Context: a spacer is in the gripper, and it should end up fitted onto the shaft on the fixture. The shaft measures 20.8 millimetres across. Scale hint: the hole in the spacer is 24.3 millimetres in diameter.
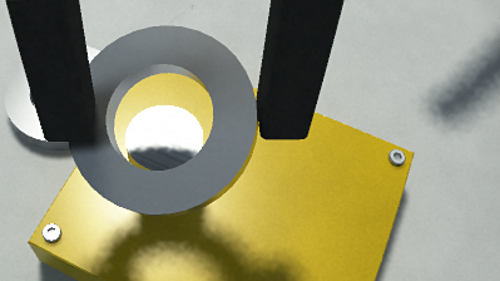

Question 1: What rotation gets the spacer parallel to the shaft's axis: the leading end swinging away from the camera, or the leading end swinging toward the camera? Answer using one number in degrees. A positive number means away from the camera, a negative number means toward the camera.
-19
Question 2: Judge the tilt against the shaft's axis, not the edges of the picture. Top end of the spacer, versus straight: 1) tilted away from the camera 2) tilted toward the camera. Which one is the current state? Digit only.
2
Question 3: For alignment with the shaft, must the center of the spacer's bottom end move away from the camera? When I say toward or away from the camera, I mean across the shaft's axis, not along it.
Yes
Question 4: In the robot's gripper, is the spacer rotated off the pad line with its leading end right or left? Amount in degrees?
Right, 11 degrees
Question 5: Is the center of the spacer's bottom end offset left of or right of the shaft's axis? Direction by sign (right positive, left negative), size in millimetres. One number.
0
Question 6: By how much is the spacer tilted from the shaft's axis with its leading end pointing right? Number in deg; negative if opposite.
12
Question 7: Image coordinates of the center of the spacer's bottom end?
(164, 123)
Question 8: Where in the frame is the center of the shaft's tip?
(164, 137)
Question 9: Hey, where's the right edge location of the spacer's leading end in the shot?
(258, 114)
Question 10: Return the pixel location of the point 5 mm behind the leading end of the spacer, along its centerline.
(159, 117)
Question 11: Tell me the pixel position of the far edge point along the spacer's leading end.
(155, 37)
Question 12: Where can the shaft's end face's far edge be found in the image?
(163, 105)
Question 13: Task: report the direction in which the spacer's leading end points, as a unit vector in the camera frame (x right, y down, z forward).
[0.17, 0.21, 0.96]
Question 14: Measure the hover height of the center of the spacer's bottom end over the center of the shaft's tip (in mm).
20 mm
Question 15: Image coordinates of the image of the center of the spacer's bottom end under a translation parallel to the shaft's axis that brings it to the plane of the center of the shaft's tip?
(166, 164)
